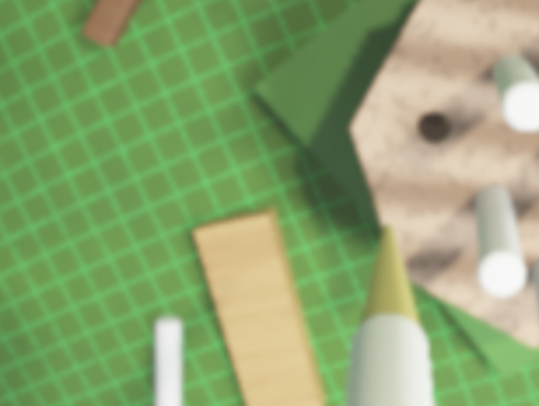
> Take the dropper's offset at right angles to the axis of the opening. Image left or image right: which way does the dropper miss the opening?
Image left
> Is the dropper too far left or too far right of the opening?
left
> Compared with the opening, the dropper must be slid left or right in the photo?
Right
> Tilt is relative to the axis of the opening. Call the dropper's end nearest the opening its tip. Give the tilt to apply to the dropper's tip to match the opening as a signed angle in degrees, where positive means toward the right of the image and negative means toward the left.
+4°
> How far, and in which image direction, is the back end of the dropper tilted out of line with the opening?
4° to the right
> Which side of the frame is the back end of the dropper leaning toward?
Right
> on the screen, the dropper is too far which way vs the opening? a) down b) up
a
